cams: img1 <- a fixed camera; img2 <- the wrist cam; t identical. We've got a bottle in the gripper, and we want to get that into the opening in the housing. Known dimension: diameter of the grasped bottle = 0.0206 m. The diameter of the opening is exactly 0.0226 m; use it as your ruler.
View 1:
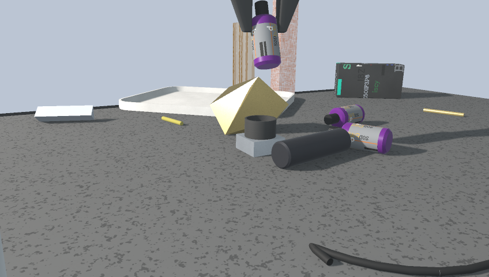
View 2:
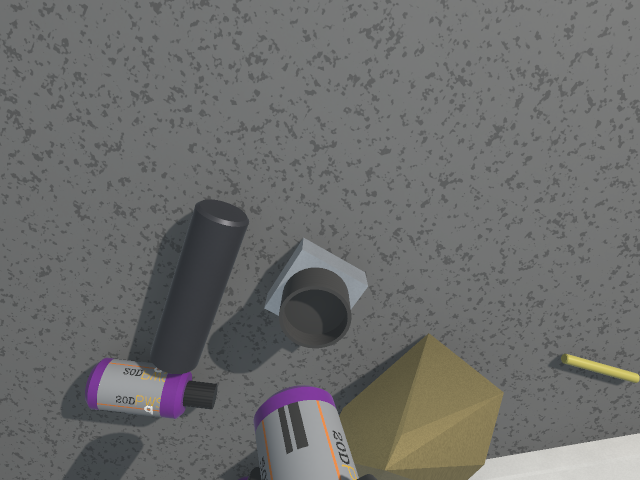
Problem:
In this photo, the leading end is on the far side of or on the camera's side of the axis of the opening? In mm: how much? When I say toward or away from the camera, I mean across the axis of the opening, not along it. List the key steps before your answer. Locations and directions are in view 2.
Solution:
View 2: leading end at (293, 406), opening at (315, 318)
View 1: leading end at (267, 66), opening at (260, 118)
Let g be the gap along the axis, d the offset away from view 2's camera, and s the offset to the right in view 2
s ≈ -5.2 mm
In view 2 it looks 22.1 mm out along the axis: 0.54 g + 0.84 d + 0.03 s = 22.1
In view 1 it looks 39.2 mm out along the axis: 0.98 g + 0.18 d + 0.1 s = 39.2
Solving: g = 40.4 mm, d = 0.5 mm
Answer: Far side, 0.5 mm
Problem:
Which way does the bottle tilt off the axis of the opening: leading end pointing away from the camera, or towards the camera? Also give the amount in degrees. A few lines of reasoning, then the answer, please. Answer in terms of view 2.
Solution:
If it were straight, the bottle would be seen about 44° from end-on
It's seen about 58° from end-on
Its back end leans 58 - 44 = 14° away from the camera, so its leading end points towards the camera
Answer: Towards, 14 deg
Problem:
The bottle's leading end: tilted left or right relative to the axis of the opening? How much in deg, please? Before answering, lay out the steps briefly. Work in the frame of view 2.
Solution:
Leading end at (293, 406)
10 mm back along its center line: (301, 443)
If it were straight, that would be at (290, 438)
The difference has a component of 11.5 px right
At about 4.28 px/mm, that's 11.5 / 4.28 = 2.7 mm
Its back end leans asin(2.7 / 10) = 16° that way, so its leading end points left
Answer: Left, 16 deg
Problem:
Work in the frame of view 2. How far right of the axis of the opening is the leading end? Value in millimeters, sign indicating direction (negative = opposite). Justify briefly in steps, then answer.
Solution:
Leading end at (293, 406), opening at (315, 318)
Gap along the axis ≈ 40.5 mm
Pushed straight in, it lands at (300, 318)
Its miss has a component of 14.9 px left
Scale that way ≈ 2.89 px/mm
Offset = 14.9 / 2.89 = 5.2 mm
Answer: -5.2
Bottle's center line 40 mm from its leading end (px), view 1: (262, 15)
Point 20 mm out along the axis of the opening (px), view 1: (261, 93)
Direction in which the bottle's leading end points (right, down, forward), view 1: [0.10, 0.99, -0.08]
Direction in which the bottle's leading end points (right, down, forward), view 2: [-0.26, -0.56, 0.79]
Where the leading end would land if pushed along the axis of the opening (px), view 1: (266, 118)
